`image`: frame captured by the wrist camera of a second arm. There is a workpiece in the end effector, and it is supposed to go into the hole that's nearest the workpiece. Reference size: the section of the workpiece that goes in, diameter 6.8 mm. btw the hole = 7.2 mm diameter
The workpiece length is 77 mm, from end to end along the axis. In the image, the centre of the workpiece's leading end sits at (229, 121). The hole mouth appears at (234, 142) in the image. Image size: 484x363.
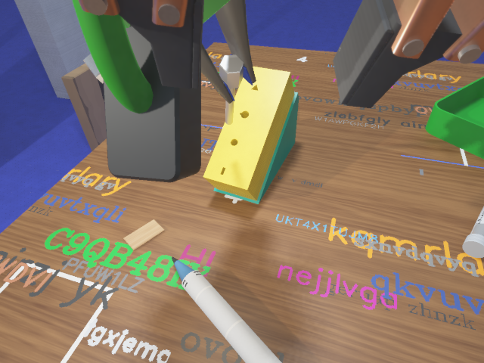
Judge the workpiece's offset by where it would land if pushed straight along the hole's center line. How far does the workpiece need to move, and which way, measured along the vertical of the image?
4 mm toward the bottom
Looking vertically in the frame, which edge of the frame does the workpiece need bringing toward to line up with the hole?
The bottom edge
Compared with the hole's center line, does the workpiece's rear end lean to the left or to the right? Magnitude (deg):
right, 18°
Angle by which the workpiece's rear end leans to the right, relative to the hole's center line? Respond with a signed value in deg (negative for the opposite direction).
18
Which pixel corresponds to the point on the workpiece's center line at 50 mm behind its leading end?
(230, 87)
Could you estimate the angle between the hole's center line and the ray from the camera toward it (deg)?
30°
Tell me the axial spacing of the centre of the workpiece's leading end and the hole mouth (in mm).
34 mm
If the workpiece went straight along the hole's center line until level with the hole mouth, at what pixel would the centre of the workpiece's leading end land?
(239, 138)
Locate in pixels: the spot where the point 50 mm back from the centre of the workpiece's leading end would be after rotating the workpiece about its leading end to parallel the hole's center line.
(209, 89)
